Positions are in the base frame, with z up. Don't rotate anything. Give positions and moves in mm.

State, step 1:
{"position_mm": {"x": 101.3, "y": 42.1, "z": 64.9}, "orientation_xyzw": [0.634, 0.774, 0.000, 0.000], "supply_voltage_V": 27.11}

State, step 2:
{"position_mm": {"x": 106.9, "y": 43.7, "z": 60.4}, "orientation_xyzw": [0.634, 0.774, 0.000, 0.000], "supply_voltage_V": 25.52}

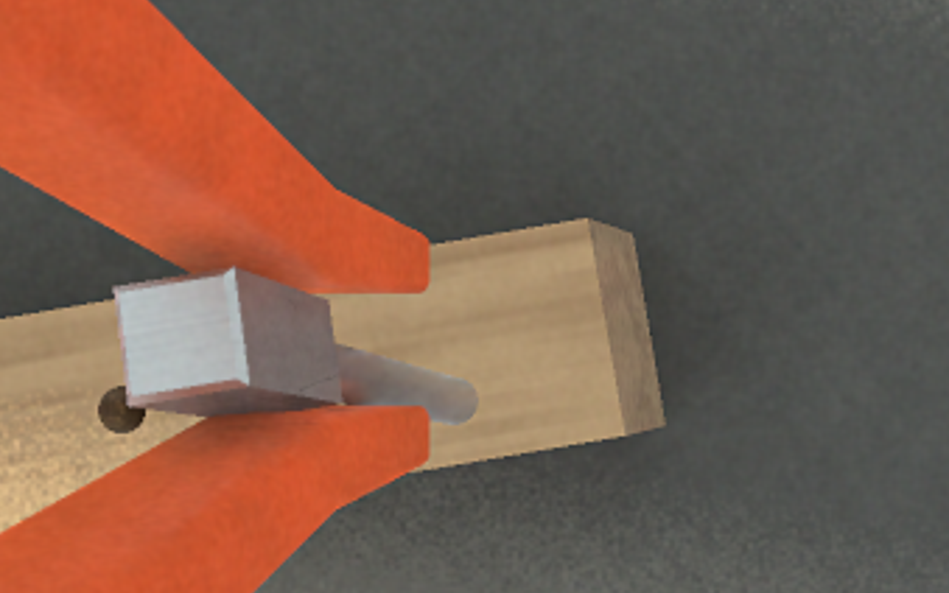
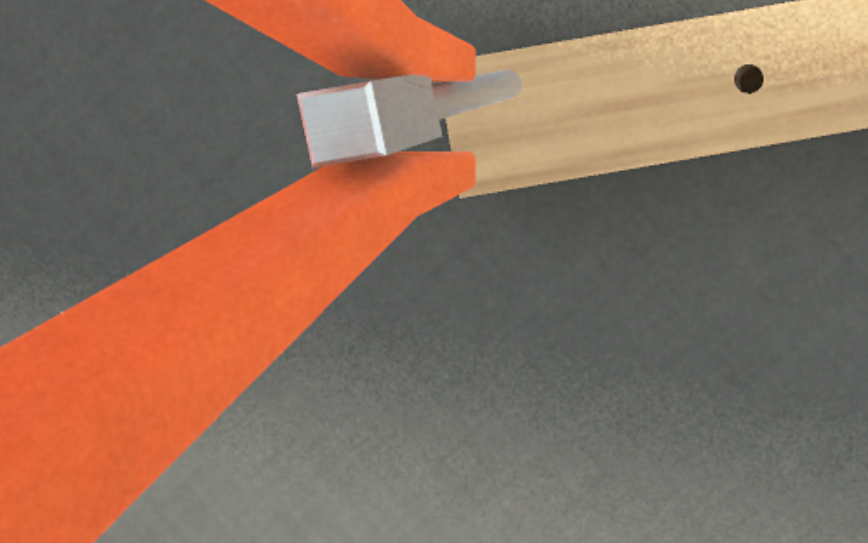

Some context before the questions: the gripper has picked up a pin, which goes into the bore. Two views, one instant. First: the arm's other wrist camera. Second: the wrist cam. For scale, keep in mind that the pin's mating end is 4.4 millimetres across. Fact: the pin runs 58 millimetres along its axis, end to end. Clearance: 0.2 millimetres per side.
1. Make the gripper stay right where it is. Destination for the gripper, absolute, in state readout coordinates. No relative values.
{"x": 106.9, "y": 43.7, "z": 60.4}
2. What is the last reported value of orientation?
[0.634, 0.774, 0.000, 0.000]
